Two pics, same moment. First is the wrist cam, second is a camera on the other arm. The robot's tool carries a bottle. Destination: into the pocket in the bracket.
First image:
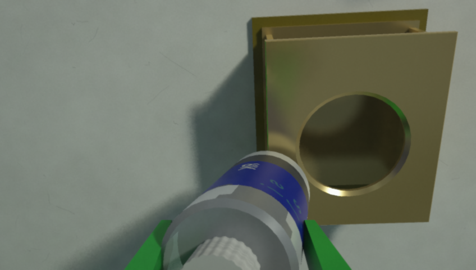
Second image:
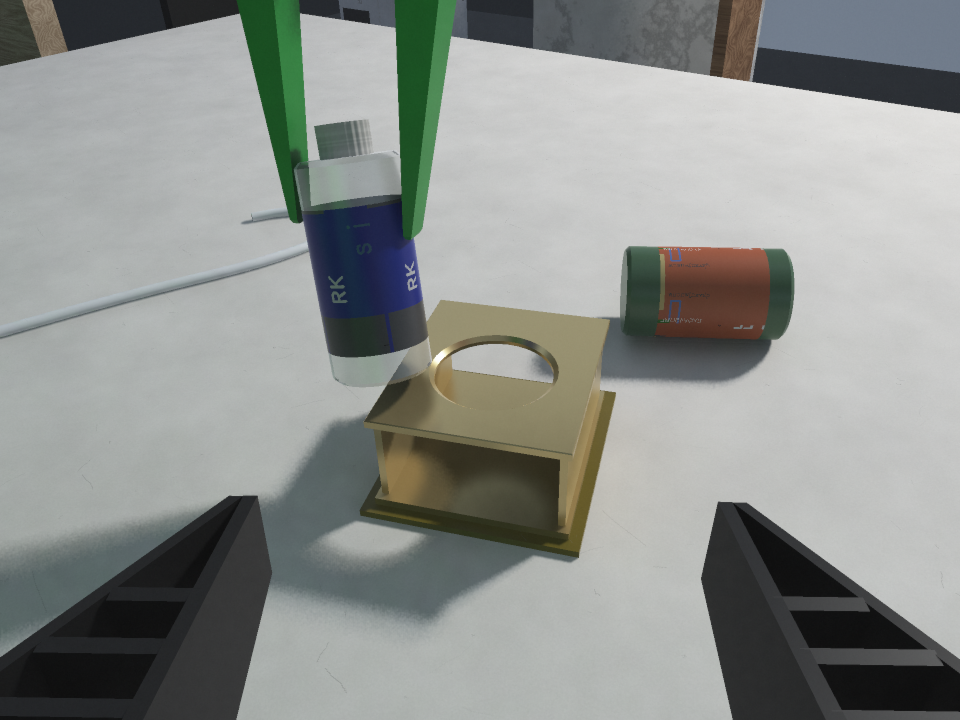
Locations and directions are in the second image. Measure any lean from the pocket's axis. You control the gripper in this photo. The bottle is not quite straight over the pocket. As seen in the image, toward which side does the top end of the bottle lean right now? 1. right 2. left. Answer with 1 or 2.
2

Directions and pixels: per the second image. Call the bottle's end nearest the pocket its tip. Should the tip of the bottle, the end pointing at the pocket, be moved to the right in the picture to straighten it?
No

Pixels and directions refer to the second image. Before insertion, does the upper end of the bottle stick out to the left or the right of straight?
left

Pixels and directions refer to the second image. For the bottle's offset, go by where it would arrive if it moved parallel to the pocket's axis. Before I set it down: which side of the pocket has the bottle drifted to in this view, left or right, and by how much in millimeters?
Left, 45 millimeters

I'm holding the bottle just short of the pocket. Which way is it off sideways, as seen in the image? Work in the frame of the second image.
Left.

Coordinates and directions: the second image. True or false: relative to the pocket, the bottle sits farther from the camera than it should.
False

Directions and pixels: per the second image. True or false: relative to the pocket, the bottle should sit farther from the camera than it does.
True

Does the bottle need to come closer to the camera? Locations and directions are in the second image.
No.

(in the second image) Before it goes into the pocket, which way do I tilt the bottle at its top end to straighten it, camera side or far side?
Camera side
